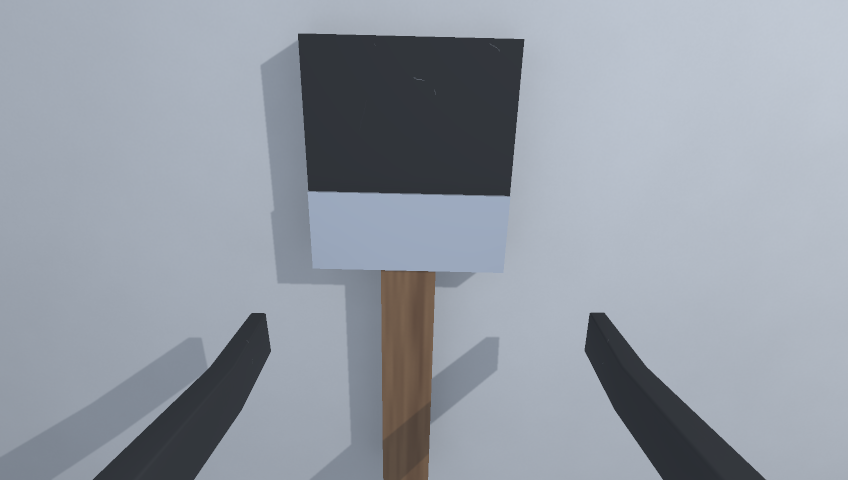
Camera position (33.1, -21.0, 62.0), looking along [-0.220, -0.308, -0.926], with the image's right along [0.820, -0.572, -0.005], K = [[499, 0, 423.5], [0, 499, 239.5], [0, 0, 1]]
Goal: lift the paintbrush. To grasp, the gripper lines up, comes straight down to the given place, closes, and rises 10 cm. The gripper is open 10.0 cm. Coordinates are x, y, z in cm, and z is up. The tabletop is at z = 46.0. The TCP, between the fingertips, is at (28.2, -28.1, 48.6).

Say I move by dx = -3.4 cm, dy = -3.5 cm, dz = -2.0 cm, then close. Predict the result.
It's held firmly, and lifts cleanly.

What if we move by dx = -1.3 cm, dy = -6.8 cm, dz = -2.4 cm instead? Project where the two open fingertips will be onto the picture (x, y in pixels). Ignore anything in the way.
(372, 434) and (618, 434)
